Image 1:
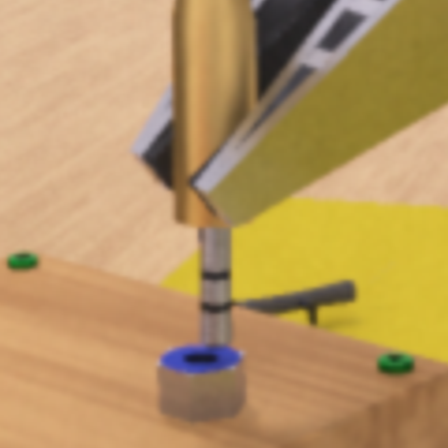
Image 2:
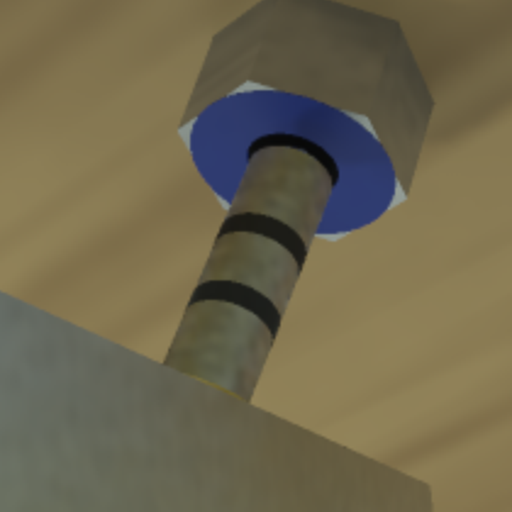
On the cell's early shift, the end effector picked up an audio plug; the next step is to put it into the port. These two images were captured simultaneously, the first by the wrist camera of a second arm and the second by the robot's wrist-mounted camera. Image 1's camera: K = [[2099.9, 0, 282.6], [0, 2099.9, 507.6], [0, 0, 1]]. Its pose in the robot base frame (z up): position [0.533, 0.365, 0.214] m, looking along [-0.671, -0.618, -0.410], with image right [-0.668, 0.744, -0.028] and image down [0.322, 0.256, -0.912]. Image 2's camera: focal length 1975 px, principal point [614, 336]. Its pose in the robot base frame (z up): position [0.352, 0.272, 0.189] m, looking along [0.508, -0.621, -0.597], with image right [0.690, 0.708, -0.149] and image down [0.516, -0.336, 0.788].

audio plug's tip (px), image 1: [216, 345]
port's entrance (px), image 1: [201, 358]
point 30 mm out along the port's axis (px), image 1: [188, 83]
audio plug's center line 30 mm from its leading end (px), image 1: [213, 65]
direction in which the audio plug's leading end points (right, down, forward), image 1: [0.00, 0.93, 0.37]
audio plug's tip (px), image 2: [294, 167]
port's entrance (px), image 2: [293, 164]
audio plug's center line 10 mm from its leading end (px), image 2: [217, 356]
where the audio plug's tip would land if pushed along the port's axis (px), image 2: [303, 138]
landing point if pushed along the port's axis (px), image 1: [216, 360]

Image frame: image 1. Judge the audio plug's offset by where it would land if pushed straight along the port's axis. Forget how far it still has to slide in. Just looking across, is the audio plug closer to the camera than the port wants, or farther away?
closer

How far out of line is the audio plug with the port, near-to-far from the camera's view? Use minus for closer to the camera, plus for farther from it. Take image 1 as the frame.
-0.7 mm

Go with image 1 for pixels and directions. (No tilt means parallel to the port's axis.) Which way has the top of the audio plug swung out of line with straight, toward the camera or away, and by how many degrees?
Away from the camera, 2°

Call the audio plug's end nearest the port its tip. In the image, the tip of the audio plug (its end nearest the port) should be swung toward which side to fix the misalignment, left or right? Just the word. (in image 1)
right

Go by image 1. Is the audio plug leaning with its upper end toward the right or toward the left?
Its upper end is leaning toward the right.
